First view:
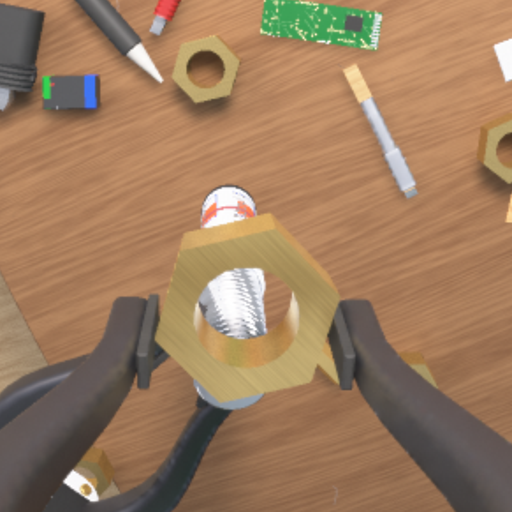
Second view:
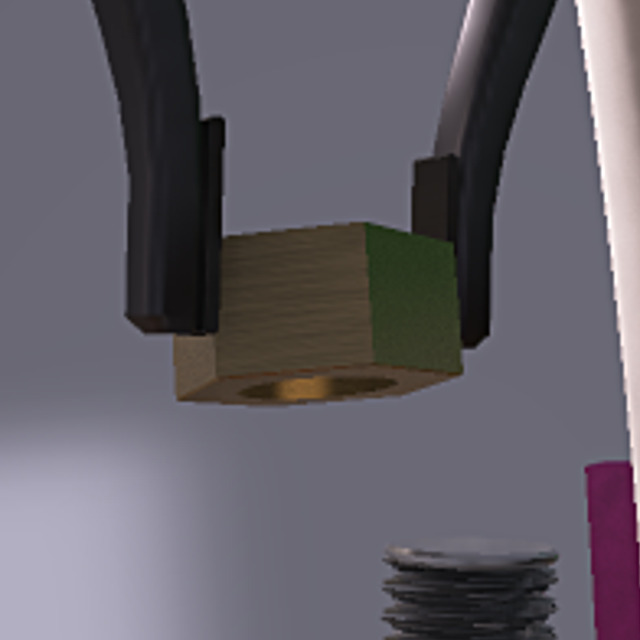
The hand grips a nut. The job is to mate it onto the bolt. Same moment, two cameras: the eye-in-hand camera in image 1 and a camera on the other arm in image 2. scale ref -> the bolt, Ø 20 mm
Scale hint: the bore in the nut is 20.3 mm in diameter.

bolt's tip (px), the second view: [471, 545]
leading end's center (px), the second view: [317, 388]
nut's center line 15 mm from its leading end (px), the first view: [246, 315]
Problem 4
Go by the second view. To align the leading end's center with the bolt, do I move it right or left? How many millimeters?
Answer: right, 18.5 mm
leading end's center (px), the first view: [244, 294]
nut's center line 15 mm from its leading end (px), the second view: [310, 272]
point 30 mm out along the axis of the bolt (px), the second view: [479, 269]
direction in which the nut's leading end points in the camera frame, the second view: [0.07, 1.00, 0.00]
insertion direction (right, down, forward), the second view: [-0.03, 0.99, 0.11]
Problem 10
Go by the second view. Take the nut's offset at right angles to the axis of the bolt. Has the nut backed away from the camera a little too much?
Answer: Yes
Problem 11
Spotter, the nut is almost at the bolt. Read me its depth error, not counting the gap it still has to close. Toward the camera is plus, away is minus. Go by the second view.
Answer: -25.5 mm
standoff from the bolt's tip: 16.8 mm
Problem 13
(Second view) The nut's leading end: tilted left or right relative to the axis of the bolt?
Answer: right
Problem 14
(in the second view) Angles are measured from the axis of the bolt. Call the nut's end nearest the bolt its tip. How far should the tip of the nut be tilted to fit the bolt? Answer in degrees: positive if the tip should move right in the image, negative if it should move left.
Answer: -6°
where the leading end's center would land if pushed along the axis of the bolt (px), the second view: [314, 521]
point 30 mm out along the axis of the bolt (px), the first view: [234, 450]
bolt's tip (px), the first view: [232, 379]
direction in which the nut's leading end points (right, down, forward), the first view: [-0.02, -0.15, 0.99]
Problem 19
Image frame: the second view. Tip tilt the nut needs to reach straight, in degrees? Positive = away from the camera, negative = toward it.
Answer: +7°
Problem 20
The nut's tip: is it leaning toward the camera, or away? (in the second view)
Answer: toward
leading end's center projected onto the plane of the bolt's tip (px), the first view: [242, 263]
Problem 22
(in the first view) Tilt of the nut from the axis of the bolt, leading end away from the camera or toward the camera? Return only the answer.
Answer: away
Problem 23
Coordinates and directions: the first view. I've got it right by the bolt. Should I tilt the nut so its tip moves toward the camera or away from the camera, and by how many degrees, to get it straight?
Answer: Tip toward the camera, 9°
